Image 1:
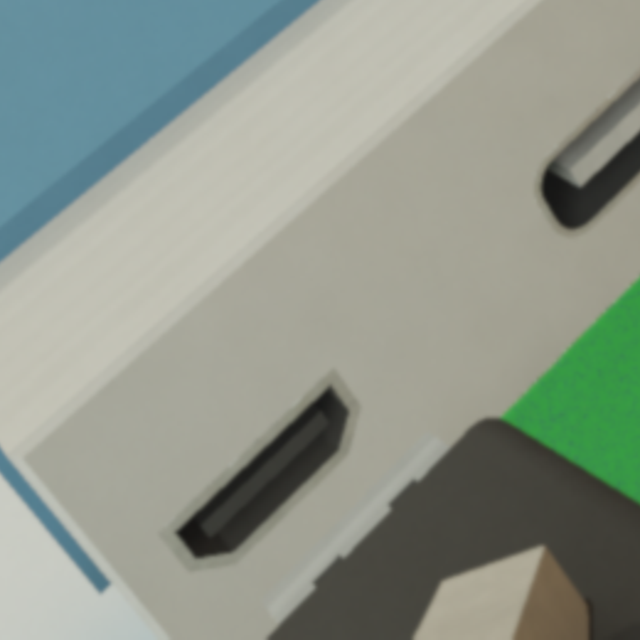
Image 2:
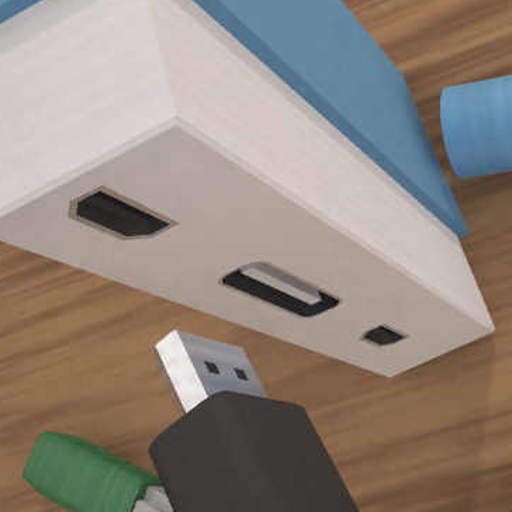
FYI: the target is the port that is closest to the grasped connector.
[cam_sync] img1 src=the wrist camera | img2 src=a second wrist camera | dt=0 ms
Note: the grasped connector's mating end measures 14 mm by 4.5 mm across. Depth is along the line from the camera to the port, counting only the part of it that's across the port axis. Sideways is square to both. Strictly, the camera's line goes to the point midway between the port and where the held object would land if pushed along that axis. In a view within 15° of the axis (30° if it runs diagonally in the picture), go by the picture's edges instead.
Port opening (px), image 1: [270, 478]
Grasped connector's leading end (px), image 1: [364, 538]
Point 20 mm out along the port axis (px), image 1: [396, 616]
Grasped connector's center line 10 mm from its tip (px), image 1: [421, 590]
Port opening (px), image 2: [119, 217]
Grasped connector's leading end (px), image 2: [194, 349]
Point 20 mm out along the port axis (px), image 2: [154, 382]
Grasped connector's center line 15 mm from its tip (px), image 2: [255, 477]
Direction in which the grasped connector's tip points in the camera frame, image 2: [-0.49, -0.69, 0.52]
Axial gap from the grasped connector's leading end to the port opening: 18 mm
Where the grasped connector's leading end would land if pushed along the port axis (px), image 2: [159, 203]
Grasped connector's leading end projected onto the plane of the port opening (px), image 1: [253, 421]
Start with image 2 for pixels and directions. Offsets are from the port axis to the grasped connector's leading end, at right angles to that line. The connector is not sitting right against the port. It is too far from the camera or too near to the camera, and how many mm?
Too near to the camera, by 1 mm.
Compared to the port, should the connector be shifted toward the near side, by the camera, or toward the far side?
Toward the far side, 1 mm.
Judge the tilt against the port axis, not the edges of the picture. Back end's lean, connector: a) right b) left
a
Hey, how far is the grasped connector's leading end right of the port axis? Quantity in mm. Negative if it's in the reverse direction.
5
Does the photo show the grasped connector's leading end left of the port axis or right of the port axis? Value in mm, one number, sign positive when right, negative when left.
5
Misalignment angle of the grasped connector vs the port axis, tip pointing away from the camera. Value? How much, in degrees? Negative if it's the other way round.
6
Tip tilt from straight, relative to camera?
6° away from the camera.
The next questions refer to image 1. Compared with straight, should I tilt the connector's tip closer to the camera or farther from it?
Closer to the camera.
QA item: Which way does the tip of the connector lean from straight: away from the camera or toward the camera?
The tip leans 13° away from the camera.
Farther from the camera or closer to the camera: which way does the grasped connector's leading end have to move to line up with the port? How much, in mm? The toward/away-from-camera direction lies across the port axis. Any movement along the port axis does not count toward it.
Farther, 5 mm
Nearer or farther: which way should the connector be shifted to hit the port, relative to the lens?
Farther
